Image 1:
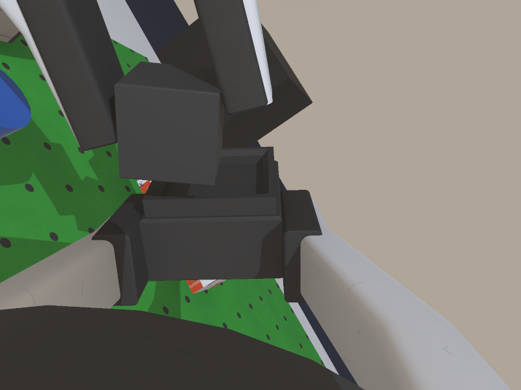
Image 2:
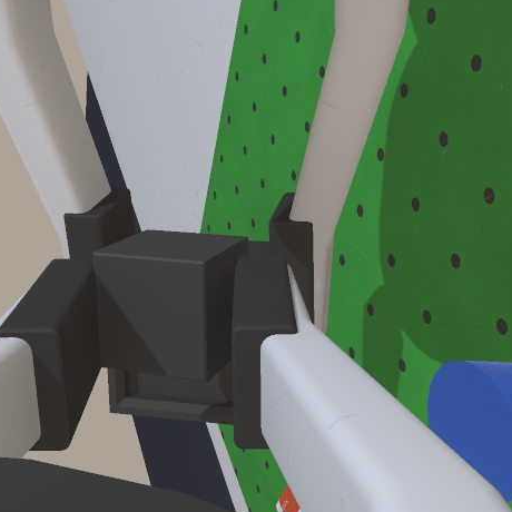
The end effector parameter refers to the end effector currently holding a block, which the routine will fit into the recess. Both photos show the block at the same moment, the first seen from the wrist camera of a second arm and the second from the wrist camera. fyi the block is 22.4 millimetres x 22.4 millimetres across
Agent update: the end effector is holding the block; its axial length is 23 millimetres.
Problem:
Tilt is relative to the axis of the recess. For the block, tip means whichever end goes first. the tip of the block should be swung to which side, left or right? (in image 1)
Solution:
right
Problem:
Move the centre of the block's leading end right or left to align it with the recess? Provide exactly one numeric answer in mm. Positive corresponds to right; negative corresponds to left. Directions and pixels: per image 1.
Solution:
10.9
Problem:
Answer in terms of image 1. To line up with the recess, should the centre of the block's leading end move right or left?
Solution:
right
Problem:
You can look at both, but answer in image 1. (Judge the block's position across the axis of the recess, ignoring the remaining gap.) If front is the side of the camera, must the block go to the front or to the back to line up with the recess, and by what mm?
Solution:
To the back, 16.6 mm.
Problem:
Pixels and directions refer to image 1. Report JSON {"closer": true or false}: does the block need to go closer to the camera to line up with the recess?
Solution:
{"closer": false}
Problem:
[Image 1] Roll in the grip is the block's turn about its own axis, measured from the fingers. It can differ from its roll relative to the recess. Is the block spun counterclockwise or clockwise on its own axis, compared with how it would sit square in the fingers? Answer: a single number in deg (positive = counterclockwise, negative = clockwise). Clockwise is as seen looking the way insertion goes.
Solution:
-0.6
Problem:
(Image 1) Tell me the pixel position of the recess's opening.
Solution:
[215, 170]
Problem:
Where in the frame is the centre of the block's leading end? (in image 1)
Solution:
[175, 163]
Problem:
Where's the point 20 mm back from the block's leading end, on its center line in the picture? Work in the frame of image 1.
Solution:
[175, 87]
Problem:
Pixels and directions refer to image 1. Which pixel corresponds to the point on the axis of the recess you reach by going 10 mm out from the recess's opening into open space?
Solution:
[212, 139]
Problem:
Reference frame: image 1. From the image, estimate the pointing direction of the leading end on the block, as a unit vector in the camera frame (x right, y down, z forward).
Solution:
[-0.10, 0.88, 0.47]
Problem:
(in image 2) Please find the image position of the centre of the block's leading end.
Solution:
[198, 285]
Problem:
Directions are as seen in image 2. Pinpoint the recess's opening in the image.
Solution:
[179, 347]
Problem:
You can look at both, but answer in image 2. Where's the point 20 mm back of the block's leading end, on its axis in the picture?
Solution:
[155, 313]
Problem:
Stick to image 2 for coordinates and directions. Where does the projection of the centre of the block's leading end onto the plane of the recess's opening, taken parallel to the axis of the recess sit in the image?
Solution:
[211, 272]
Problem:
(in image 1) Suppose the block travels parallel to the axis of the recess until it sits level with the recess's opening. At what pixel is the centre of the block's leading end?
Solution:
[179, 199]
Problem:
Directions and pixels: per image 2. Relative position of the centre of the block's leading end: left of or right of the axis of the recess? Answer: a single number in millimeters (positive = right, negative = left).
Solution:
7.7
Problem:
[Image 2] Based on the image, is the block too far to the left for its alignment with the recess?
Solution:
No
